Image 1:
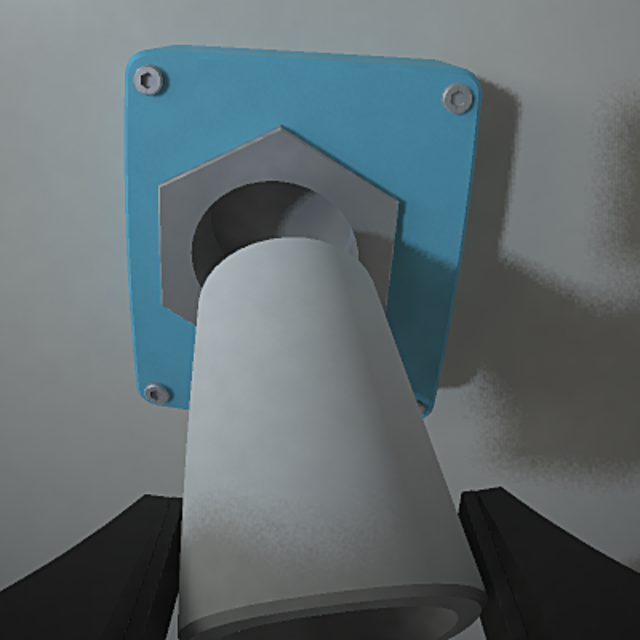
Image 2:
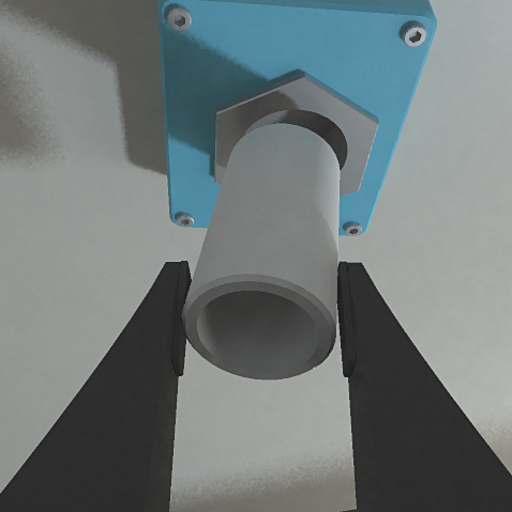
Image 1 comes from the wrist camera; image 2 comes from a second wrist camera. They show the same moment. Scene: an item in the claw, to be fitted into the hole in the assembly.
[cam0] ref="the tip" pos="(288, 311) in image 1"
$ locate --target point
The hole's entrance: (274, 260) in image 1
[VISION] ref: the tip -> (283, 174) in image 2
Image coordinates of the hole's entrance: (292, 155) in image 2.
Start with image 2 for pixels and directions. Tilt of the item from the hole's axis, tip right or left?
Right

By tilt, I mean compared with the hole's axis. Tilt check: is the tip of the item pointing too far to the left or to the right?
right

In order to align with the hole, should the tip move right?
Yes

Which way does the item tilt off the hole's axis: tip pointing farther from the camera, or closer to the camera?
Farther

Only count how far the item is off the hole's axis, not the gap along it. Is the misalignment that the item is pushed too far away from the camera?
No

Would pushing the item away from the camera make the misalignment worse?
No

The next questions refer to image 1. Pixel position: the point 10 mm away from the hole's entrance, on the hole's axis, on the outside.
(270, 284)

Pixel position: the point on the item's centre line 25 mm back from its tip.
(303, 422)

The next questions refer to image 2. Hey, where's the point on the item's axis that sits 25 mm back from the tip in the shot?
(273, 231)

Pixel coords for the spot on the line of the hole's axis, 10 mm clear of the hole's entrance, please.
(293, 178)

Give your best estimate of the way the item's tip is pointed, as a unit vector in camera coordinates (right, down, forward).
[0.13, -0.65, 0.75]

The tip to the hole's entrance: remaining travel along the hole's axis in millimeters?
12.6 mm

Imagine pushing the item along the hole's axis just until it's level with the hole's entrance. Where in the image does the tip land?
(281, 144)

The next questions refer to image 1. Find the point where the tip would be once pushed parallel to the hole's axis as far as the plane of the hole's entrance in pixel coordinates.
(291, 278)
